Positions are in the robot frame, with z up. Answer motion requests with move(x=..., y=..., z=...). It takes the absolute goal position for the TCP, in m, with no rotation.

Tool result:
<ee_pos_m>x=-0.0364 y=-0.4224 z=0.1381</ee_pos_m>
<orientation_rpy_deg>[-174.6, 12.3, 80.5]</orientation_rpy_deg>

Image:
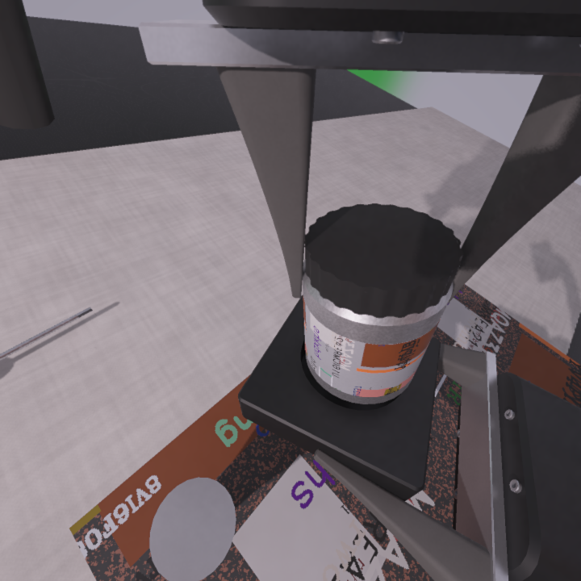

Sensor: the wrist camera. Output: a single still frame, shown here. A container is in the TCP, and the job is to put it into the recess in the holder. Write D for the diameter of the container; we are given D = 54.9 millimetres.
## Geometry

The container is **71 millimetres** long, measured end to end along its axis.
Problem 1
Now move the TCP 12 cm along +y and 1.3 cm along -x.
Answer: move(x=-0.0494, y=-0.3024, z=0.1381)
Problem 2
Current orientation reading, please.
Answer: [-174.6, 12.3, 80.5]
